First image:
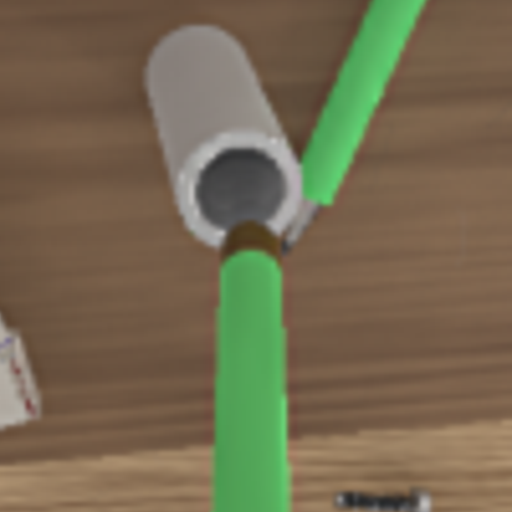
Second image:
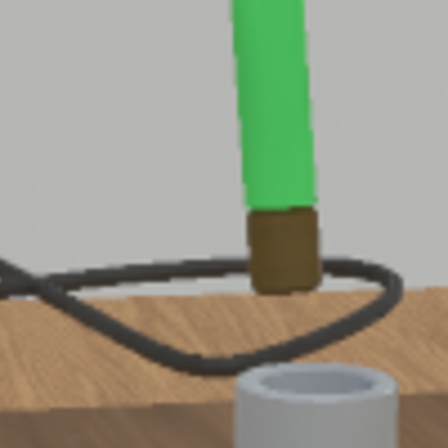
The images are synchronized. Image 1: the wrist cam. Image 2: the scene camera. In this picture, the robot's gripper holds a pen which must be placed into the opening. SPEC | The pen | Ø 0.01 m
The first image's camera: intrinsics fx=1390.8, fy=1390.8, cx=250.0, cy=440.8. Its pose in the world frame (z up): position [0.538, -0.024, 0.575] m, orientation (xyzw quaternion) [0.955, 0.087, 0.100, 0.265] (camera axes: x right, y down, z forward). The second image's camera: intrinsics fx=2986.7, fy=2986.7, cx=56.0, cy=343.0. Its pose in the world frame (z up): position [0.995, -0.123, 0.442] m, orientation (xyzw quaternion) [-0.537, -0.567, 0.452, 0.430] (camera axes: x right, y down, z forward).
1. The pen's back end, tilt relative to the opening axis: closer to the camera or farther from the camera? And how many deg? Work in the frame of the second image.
7 degrees farther
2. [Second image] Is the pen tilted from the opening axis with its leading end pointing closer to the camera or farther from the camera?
Closer
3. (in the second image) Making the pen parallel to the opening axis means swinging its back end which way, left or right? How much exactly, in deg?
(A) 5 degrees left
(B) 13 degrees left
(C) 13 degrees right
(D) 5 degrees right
D
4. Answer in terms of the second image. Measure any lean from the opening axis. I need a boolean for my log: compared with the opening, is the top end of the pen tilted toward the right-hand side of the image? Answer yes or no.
no
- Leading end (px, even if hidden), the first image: (250, 244)
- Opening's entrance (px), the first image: (240, 192)
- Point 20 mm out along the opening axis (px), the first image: (257, 237)
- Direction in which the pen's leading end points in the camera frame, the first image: [0.00, -0.58, 0.82]
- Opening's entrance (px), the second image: (317, 380)
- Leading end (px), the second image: (287, 292)
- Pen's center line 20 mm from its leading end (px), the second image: (277, 147)
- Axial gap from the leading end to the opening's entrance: 12.6 mm
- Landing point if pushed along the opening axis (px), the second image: (285, 381)
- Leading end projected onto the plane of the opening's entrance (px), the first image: (240, 216)
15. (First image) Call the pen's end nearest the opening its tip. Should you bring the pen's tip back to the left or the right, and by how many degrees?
The left, 9°
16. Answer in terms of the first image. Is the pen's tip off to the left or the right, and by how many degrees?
The right, 9°
